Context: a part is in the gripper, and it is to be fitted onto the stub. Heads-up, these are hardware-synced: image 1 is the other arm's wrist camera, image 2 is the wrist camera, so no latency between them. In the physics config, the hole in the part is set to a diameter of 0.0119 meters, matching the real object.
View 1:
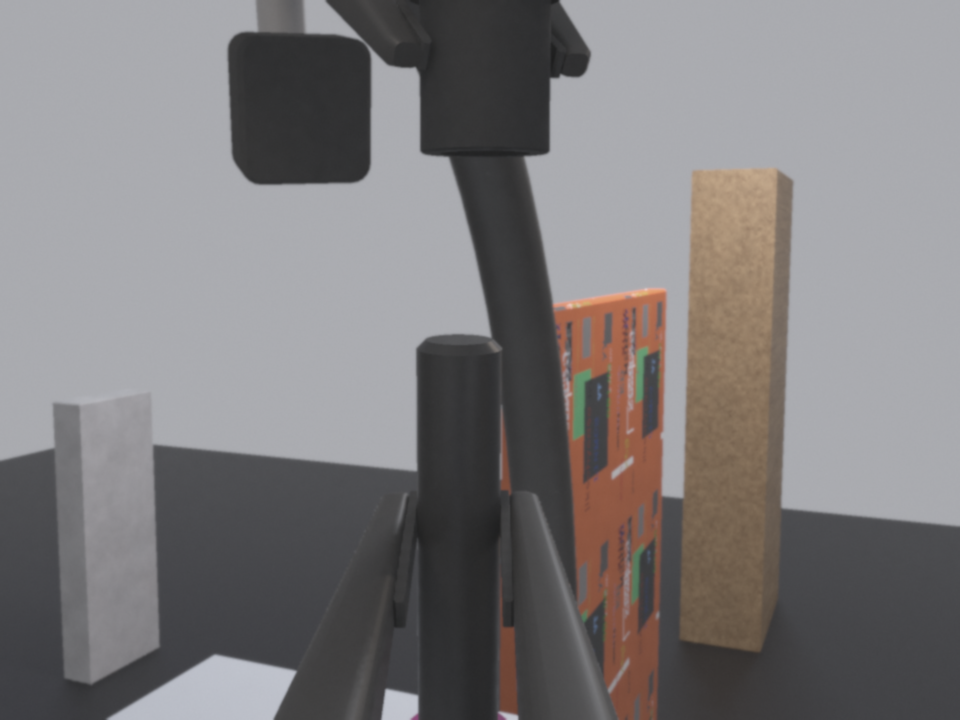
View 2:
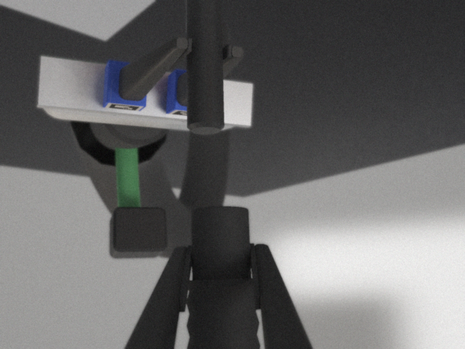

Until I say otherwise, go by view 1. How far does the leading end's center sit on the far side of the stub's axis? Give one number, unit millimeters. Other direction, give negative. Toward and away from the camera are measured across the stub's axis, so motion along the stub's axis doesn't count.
1.9
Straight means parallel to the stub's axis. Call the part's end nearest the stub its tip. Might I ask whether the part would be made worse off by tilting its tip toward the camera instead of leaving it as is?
Yes
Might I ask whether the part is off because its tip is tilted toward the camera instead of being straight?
Yes
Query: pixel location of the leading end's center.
[485, 153]
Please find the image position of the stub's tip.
[459, 339]
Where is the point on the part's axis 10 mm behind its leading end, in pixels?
[485, 75]
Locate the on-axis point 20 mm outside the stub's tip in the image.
[459, 188]
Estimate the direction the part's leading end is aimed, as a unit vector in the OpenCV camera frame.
[0.00, 0.99, 0.13]
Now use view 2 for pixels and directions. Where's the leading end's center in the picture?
[219, 210]
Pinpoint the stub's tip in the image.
[205, 130]
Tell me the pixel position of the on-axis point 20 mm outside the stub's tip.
[206, 195]
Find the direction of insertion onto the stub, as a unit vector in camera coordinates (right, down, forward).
[-0.02, -0.98, 0.18]
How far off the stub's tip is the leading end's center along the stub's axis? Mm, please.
24.5 mm
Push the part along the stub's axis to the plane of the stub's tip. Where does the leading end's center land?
[218, 130]
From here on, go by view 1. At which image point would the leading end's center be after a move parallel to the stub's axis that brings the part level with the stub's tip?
[483, 337]
